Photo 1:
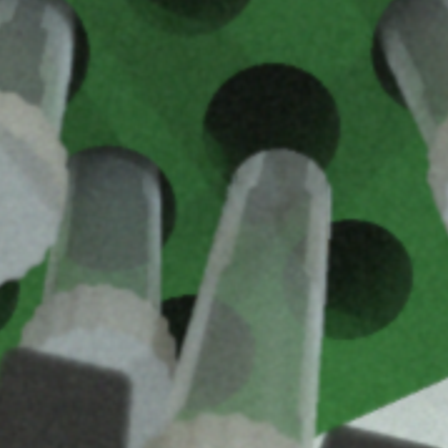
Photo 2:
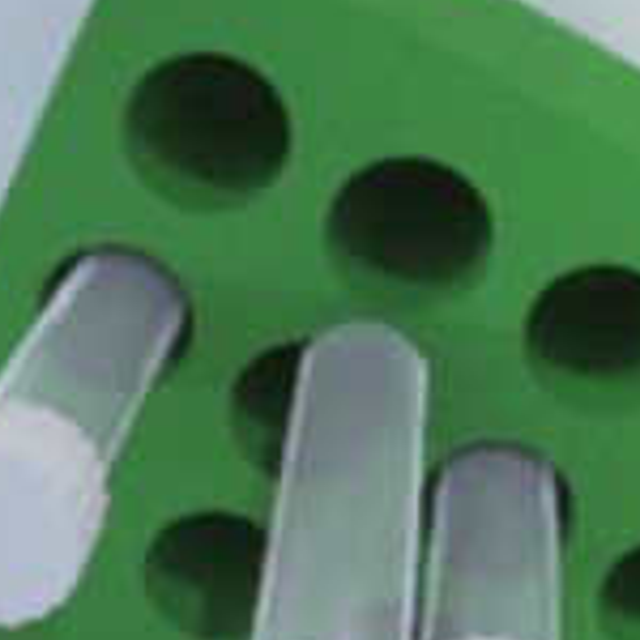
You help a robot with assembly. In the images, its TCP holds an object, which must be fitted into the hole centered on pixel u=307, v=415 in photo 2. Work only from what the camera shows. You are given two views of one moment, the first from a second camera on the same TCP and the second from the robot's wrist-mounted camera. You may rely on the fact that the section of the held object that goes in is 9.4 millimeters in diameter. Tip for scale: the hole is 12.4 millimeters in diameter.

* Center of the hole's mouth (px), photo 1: (271, 130)
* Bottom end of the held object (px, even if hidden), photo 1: (280, 196)
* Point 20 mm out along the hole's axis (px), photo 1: (288, 214)
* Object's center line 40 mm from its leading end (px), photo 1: (247, 377)
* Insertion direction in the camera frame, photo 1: [-0.03, -0.45, 0.89]
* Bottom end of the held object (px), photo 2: (364, 370)
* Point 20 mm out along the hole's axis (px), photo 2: (274, 534)
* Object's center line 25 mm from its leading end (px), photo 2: (340, 568)
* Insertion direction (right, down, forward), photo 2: [0.11, -0.58, 0.81]
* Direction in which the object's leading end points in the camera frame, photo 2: [0.08, -0.68, 0.72]
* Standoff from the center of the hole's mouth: 0.7 mm
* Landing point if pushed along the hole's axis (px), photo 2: (364, 366)
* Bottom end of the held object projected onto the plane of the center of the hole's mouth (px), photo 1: (279, 193)
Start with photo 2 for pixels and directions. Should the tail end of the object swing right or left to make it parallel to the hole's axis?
Left
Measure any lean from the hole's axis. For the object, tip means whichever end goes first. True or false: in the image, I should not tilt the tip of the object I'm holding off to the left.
True
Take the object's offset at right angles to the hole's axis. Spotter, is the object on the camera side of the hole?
Yes
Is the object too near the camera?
Yes
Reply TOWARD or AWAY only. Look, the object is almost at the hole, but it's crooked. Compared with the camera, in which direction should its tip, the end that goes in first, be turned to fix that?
AWAY
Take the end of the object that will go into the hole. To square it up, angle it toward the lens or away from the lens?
Away from the lens
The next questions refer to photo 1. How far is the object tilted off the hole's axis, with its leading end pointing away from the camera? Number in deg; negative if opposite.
5
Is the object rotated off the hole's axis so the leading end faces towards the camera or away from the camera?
Away
